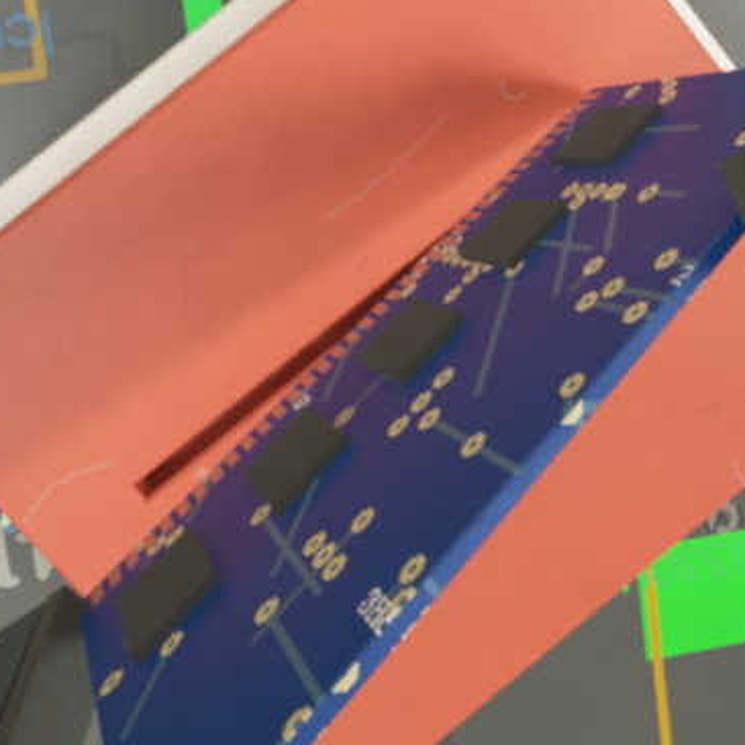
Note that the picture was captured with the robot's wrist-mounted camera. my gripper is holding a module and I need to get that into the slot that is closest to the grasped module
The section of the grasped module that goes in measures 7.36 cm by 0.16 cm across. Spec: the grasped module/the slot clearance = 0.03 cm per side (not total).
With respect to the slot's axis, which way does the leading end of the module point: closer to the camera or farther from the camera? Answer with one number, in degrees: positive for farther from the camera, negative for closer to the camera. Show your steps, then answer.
Leading end at [370, 320]
30 mm back along its center line: [487, 368]
If it were straight, that would be at [383, 464]
The difference has a component of 68.2 px closer to the camera
At about 12.14 px/mm, that's 68.2 / 12.14 = 5.6 mm
Its tail end leans asin(5.6 / 30) = 11° that way, so its leading end points farther from the camera
Answer: 11

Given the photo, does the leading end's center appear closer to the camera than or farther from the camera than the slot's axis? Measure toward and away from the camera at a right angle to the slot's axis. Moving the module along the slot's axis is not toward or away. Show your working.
Leading end at [370, 320], slot at [384, 295]
Gap along the axis ≈ 14.7 mm
Pushed straight in, it lands at [366, 273]
Its miss has a component of 23.4 px closer to the camera
Scale that way ≈ 8.16 px/mm
Offset = 23.4 / 8.16 = 2.9 mm
Answer: Closer

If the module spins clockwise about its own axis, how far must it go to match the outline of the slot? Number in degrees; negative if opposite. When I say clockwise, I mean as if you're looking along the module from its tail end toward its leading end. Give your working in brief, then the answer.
Across its leading end, its midline runs from [96, 596] to [586, 102]
Matched to the slot, that would run from [97, 596] to [585, 101]
So it's rolled about 0°
Answer: 0
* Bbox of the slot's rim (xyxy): [138, 96, 624, 496]
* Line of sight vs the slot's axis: 20°
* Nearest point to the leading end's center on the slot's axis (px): [390, 344]
